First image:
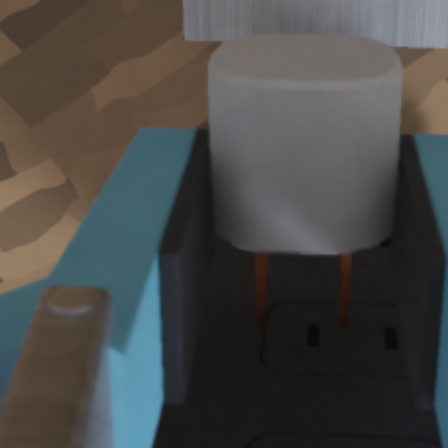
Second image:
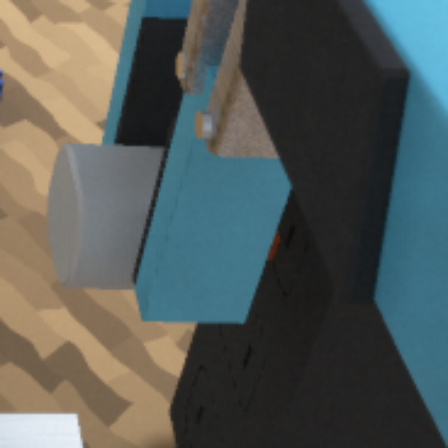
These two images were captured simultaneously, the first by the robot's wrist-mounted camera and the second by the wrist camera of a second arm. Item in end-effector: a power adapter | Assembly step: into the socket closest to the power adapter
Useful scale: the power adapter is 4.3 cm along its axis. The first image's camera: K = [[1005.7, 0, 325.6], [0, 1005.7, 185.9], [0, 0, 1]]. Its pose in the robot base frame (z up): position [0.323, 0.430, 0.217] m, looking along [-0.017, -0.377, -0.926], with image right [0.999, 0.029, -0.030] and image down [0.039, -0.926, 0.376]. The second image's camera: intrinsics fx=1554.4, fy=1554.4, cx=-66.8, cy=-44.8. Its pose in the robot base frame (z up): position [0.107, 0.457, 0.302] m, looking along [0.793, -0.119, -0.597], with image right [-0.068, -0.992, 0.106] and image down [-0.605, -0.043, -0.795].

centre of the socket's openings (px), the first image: [352, 336]
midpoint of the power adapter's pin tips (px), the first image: [303, 319]
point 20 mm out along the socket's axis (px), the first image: [357, 225]
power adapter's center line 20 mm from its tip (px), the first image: [304, 203]
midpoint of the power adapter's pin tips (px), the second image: [268, 222]
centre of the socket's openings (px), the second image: [282, 214]
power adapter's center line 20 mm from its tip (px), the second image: [172, 218]
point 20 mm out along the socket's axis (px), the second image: [188, 212]
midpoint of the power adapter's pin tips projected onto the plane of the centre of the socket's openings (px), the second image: [298, 223]
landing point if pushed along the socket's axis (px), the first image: [302, 353]
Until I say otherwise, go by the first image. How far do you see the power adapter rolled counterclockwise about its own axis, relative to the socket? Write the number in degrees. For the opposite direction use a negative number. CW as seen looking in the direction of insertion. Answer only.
2
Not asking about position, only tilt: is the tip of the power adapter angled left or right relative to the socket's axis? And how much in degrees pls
1° right
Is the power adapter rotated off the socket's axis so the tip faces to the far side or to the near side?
far side
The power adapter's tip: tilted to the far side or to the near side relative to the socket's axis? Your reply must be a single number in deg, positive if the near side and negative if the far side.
-2
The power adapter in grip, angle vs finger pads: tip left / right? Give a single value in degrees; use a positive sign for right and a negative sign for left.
1
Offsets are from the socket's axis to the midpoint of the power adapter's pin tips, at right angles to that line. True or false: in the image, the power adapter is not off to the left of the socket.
False
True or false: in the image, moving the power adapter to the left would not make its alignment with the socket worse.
False
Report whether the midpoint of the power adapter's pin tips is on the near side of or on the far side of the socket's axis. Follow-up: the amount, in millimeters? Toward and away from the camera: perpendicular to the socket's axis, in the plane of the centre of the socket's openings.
5.7 mm to the near side
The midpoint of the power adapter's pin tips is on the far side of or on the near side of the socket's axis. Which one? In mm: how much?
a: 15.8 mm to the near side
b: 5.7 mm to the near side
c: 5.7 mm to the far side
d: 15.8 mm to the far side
b
